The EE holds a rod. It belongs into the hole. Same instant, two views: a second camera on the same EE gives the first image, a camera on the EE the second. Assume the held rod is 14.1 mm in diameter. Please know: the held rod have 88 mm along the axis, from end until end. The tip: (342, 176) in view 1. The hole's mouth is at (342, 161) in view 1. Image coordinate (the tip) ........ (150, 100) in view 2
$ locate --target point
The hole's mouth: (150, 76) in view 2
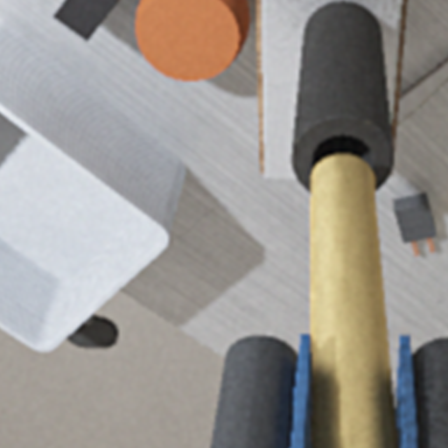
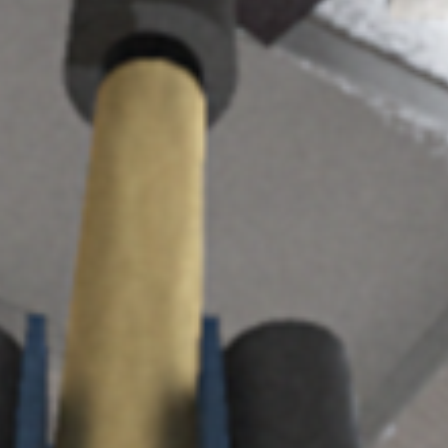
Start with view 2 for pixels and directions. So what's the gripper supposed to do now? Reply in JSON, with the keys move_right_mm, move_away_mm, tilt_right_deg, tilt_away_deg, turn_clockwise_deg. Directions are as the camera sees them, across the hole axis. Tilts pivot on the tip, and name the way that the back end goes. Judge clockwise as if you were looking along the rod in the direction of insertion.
{"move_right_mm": 0.0, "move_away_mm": 0.0, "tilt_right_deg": 1, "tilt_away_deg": 2, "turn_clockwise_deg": 0}
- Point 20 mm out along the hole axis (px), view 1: (342, 213)
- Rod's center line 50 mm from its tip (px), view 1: (349, 341)
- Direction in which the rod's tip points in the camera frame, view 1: [-0.05, -0.68, 0.73]
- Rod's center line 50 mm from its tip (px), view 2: (132, 346)
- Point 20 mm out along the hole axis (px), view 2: (148, 161)
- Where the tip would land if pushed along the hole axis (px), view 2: (150, 76)
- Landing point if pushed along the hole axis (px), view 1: (342, 161)
